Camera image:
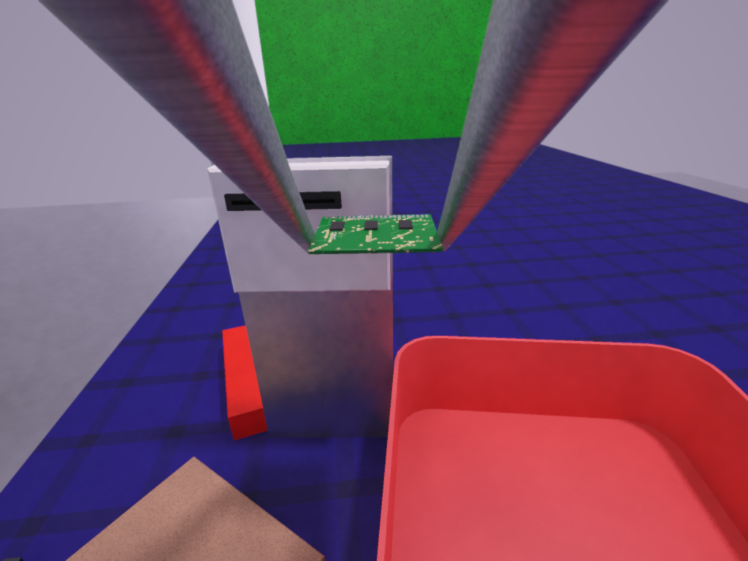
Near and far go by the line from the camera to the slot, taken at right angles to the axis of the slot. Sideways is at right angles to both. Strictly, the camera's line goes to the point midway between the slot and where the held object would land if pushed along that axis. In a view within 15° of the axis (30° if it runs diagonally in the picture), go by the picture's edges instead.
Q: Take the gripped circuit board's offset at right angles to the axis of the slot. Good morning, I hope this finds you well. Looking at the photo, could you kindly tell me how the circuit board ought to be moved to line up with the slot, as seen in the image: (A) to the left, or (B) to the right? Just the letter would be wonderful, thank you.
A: A
